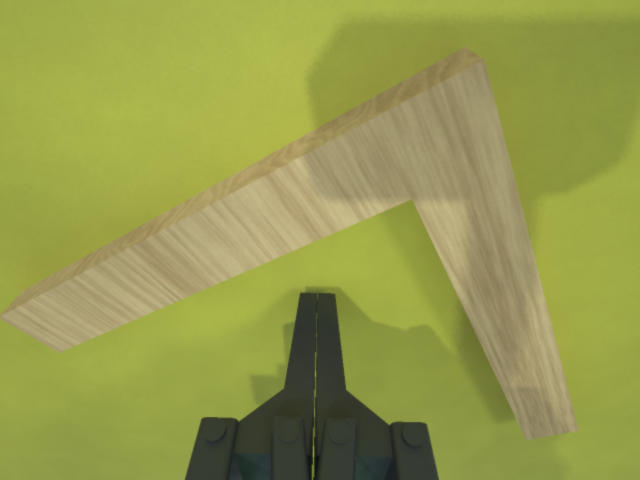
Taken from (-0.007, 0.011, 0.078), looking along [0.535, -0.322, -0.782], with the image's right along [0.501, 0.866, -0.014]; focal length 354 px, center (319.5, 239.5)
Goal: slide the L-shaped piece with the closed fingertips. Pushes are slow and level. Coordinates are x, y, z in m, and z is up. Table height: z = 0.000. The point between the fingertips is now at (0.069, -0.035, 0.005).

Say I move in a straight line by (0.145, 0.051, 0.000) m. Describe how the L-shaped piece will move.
It slides along with almost no turn.
